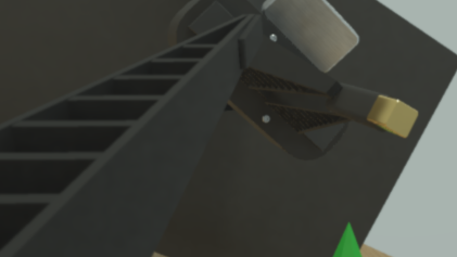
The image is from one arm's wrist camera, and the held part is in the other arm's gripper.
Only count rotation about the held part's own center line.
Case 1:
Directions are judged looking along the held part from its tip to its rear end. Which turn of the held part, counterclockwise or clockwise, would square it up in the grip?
Clockwise

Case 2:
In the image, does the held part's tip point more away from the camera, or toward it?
Toward

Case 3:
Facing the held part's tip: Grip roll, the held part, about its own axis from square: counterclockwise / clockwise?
Counterclockwise

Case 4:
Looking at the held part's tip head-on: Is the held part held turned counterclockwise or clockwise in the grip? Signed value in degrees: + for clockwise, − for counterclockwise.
-14

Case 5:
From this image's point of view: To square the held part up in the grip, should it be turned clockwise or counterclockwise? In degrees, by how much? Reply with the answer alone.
14° clockwise
